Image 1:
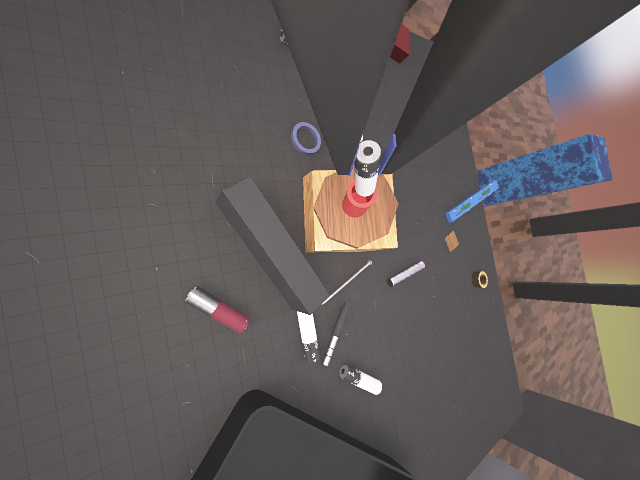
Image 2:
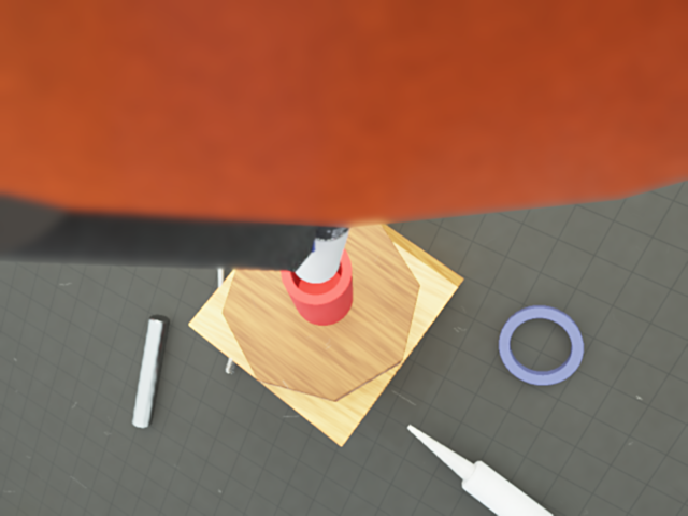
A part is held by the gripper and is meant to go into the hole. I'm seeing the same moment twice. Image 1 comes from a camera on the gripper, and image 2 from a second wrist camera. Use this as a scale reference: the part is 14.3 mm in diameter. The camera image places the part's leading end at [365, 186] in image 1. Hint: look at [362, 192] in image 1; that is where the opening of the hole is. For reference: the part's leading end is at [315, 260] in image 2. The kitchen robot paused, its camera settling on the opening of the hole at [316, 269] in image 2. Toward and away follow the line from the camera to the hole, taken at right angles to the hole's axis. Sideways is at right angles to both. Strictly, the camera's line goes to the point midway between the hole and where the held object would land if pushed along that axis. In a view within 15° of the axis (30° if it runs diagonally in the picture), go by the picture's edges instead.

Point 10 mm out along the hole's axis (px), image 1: [364, 188]
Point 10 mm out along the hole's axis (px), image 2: [313, 260]
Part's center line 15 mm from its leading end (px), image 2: [319, 241]
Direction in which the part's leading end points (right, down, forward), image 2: [-0.10, 0.34, 0.94]
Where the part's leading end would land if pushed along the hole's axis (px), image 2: [318, 271]
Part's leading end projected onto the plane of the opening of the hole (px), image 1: [362, 191]

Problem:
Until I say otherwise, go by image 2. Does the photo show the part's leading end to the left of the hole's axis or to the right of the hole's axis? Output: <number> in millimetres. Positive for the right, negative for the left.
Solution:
1

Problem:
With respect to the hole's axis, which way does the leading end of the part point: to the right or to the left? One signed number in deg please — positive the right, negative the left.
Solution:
-9

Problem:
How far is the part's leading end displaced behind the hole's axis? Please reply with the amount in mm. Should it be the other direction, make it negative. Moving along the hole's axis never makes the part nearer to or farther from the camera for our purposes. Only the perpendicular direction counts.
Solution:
-1

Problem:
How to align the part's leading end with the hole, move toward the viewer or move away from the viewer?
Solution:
Away

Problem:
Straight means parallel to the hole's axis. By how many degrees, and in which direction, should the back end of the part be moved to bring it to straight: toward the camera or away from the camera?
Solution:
2°, toward the camera

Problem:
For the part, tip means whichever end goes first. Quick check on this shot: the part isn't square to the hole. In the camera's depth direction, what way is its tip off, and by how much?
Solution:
Toward the camera, 2°

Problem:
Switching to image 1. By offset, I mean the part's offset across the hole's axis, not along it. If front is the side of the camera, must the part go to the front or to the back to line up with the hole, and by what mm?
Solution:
To the front, 1 mm.

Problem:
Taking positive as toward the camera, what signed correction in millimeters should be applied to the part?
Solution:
+1 mm
